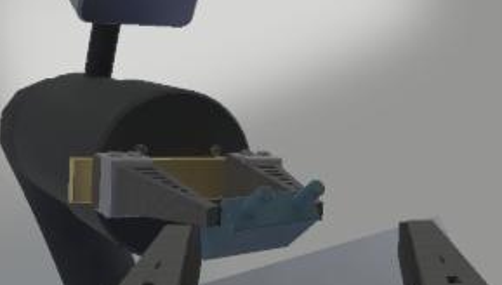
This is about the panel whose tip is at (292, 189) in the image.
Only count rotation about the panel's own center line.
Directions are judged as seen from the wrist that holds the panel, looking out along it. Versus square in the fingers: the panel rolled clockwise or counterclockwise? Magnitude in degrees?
Clockwise, 5°
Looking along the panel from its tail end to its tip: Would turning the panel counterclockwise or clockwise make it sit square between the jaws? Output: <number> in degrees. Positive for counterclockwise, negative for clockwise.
5
